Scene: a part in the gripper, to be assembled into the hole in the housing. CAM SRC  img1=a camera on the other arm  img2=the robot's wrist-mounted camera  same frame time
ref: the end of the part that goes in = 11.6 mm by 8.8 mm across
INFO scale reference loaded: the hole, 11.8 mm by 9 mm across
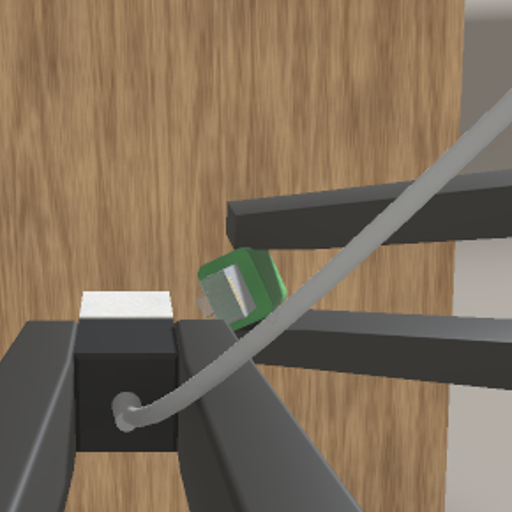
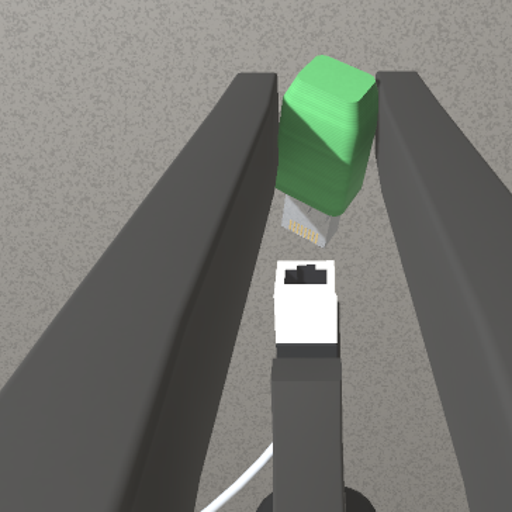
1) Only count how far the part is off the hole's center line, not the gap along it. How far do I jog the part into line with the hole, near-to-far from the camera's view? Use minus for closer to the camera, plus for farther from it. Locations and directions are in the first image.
-5.7 mm

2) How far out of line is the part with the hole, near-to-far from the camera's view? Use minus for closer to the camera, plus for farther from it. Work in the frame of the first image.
+5.7 mm

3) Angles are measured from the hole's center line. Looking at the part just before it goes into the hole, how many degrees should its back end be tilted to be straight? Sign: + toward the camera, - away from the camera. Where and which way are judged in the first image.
+12°

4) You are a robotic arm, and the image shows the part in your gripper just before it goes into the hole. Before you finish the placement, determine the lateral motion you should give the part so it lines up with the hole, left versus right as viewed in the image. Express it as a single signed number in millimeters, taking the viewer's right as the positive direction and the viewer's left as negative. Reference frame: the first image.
-20.3 mm

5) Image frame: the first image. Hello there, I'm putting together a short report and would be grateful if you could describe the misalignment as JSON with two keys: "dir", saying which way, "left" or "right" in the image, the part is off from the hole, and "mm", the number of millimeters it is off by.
{"dir": "right", "mm": 20.3}

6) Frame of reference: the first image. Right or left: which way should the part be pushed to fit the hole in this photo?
It should be pushed to the left.

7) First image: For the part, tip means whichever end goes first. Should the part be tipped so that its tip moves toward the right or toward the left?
Its tip should move toward the right.

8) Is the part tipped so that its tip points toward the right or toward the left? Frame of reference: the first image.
Its tip points toward the left.

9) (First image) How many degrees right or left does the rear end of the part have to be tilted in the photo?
17° left.
